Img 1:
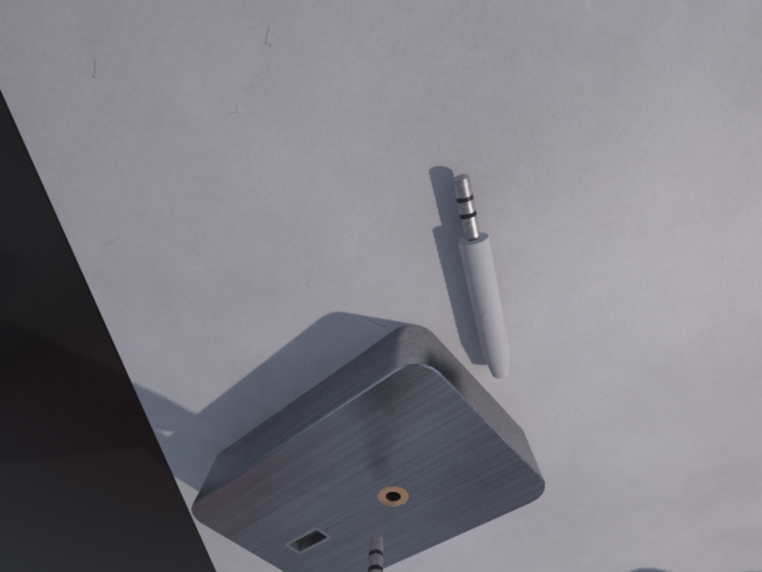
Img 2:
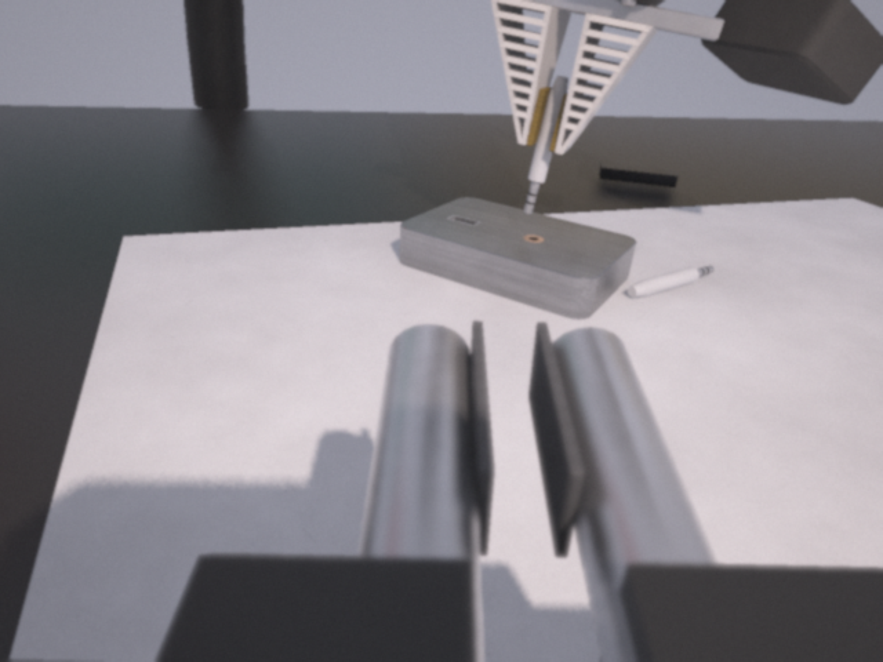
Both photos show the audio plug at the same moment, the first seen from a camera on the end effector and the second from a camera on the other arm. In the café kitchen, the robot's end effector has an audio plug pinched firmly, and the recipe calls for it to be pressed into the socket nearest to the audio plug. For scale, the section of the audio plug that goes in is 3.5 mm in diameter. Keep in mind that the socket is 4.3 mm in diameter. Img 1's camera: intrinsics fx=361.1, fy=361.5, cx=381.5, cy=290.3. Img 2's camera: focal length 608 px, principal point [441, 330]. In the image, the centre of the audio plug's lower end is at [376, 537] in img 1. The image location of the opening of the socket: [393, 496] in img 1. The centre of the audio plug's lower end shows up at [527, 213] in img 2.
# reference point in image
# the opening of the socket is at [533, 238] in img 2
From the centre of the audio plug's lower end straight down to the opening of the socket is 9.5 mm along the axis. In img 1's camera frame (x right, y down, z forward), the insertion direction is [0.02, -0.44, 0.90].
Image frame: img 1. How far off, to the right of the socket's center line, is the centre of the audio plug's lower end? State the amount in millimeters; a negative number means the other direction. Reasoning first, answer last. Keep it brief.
Leading end at [376, 537], socket at [393, 496]
Gap along the axis ≈ 9.5 mm
Pushed straight in, it lands at [377, 501]
Its miss has a component of 15.8 px to the left
Scale that way ≈ 3.62 px/mm
Offset = 15.8 / 3.62 = 4.4 mm
=> -4.4

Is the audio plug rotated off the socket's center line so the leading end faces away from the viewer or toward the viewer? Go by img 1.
Away

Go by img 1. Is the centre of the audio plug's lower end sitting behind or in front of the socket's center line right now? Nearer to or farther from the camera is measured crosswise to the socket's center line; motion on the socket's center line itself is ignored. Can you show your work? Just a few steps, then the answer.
Img 1: leading end at [376, 537], socket at [393, 496]
Img 2: leading end at [527, 213], socket at [533, 238]
Let g be the gap along the axis, d the offset away from img 1's camera, and s the offset to the right in img 1
s ≈ -4.4 mm
In img 1 it looks 9.1 mm out along the axis: 0.83 g + 0.56 d + 0.01 s = 9.1
In img 2 it looks -3.9 mm across the axis (right is positive): -0.89 d + 0.45 s = -3.9
Solving: g = 9.6 mm, d = 2.2 mm
=> Behind
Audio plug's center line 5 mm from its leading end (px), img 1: [375, 557]
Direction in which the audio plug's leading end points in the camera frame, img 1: [0.00, -0.34, 0.94]
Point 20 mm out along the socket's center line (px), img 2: [540, 191]
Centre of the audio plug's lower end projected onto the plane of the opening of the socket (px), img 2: [524, 235]
